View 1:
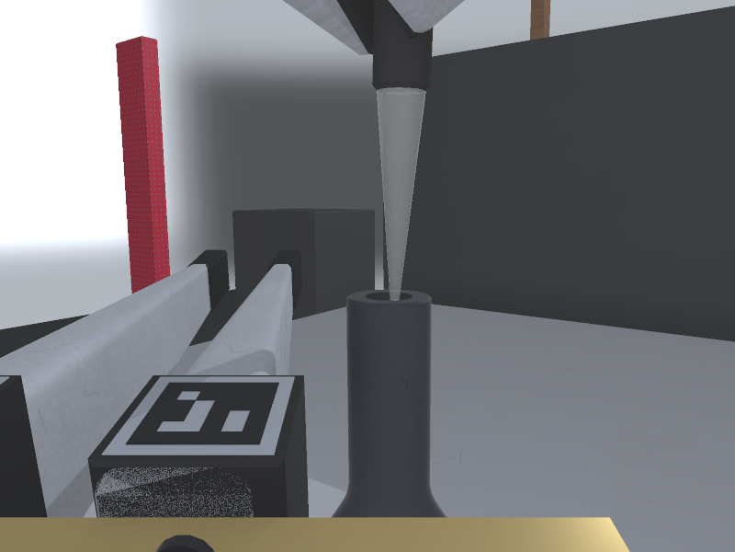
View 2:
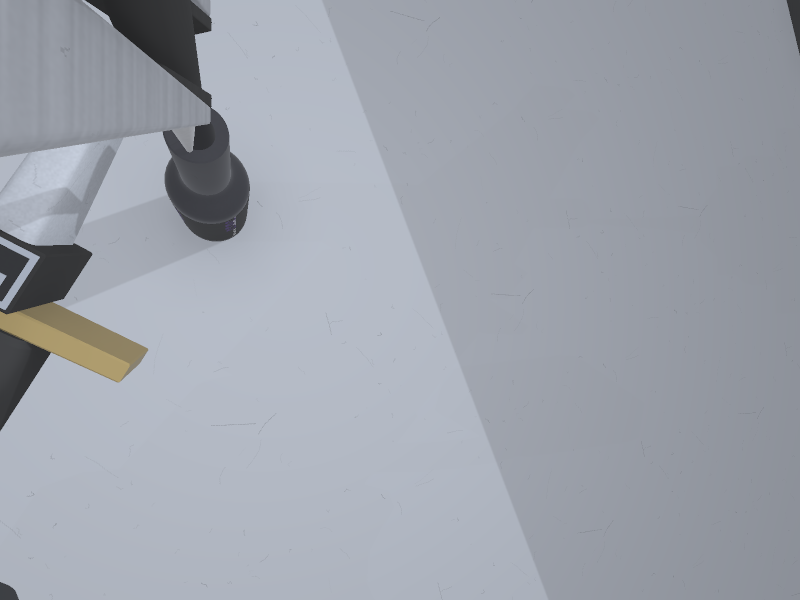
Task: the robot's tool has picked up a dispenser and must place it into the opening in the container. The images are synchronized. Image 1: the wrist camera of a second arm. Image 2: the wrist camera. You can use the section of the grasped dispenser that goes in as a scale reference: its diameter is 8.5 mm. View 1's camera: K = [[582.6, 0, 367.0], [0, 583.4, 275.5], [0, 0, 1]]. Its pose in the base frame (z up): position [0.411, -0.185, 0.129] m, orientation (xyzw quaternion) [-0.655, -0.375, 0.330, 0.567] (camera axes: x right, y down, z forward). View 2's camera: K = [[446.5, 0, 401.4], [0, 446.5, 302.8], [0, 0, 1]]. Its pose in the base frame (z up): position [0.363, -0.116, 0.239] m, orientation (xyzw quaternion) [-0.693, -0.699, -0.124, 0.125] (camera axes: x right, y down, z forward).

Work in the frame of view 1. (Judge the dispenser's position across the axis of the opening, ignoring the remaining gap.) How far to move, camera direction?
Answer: 4.8 mm away from the camera.
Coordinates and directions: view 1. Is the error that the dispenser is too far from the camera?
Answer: No
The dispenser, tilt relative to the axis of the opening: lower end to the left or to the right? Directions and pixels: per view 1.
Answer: Left
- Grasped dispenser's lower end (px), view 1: [394, 299]
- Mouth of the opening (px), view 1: [388, 296]
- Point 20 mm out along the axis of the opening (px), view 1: [388, 190]
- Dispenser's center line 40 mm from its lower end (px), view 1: [401, 71]
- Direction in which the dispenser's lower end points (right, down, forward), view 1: [-0.02, 0.99, 0.16]
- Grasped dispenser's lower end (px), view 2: [189, 149]
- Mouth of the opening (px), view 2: [196, 132]
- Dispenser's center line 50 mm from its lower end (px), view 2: [163, 58]
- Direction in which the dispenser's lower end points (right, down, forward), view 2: [-0.36, -0.03, 0.93]
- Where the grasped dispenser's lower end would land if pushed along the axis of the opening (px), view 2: [189, 149]
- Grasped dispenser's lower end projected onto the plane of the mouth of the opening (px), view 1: [394, 300]
